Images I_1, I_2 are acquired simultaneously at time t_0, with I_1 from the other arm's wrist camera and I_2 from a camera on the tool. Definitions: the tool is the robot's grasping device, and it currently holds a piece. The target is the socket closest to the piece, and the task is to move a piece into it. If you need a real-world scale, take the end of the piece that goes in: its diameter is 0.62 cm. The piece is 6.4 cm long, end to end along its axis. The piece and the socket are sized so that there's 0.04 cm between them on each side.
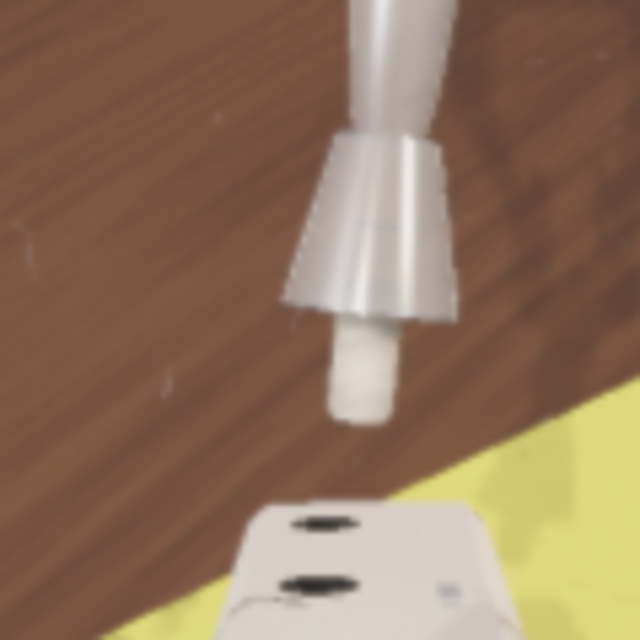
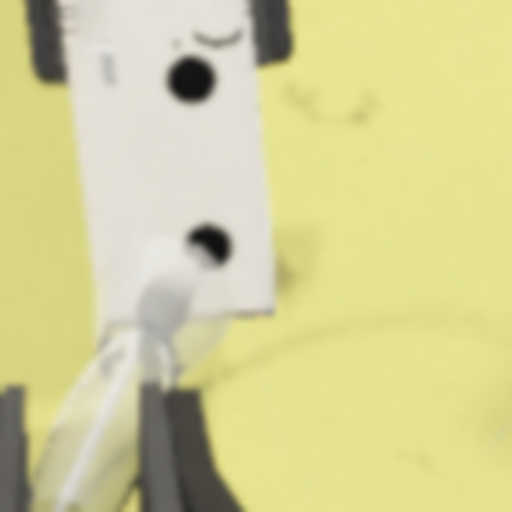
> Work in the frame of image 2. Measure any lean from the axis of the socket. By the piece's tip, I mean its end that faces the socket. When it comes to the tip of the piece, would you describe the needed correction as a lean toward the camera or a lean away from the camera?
Away
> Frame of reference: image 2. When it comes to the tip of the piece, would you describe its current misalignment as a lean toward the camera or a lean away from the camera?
Toward
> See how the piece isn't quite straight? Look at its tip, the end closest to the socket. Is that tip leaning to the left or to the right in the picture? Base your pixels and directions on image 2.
Right
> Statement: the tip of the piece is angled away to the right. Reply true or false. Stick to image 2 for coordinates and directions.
true
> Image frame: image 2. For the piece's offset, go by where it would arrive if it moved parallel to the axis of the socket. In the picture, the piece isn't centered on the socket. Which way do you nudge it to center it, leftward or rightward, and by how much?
Rightward, 3 mm
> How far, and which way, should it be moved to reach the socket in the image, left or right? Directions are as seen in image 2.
3 mm right
